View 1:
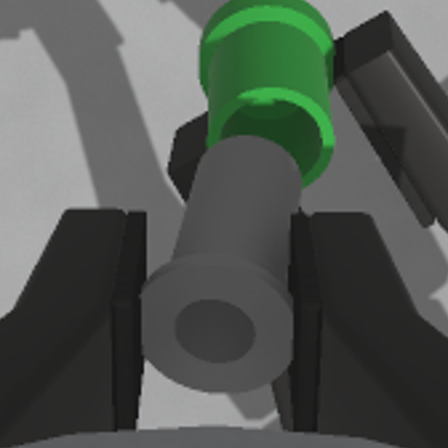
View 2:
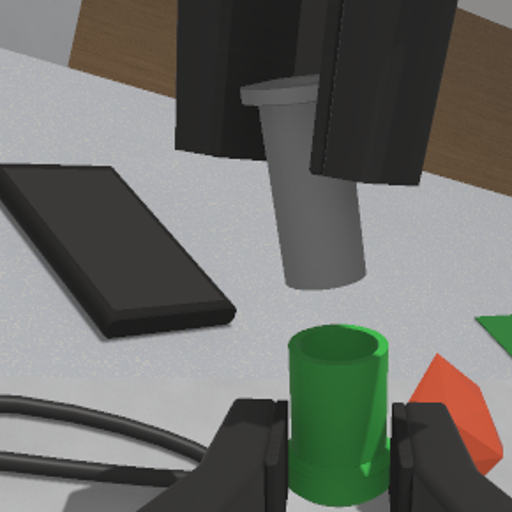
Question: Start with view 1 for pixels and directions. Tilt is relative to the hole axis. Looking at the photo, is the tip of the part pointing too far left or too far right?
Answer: It's pointing too far right.
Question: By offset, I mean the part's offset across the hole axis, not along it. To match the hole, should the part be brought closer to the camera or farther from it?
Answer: Farther
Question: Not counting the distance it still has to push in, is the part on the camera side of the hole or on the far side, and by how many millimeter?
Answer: On the camera side, 1 mm.
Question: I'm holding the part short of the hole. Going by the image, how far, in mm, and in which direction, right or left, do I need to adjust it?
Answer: 3 mm, right
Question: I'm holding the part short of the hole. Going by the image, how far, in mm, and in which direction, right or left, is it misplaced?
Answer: 3 mm, left
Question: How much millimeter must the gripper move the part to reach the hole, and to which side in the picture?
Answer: 3 mm to the right
